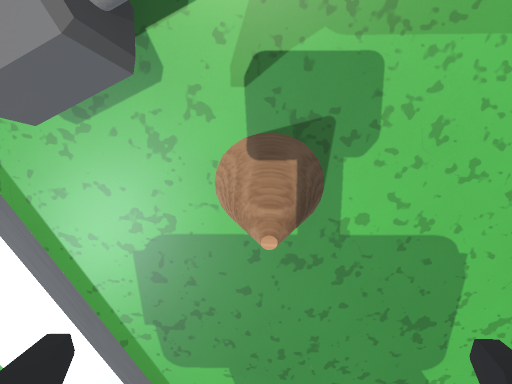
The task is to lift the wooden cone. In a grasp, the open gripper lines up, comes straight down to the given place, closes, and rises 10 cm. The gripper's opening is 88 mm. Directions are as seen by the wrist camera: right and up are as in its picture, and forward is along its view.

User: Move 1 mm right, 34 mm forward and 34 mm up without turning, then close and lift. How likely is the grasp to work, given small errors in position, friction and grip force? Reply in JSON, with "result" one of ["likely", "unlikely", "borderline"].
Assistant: {"result": "unlikely"}

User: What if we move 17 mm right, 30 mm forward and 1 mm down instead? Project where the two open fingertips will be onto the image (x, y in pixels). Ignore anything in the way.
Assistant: [174, 309] and [476, 313]
